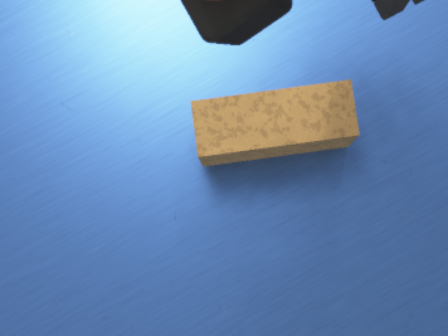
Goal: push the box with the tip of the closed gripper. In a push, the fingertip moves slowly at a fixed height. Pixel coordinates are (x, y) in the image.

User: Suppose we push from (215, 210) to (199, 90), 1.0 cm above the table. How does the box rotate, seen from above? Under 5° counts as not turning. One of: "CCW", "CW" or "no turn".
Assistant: CW
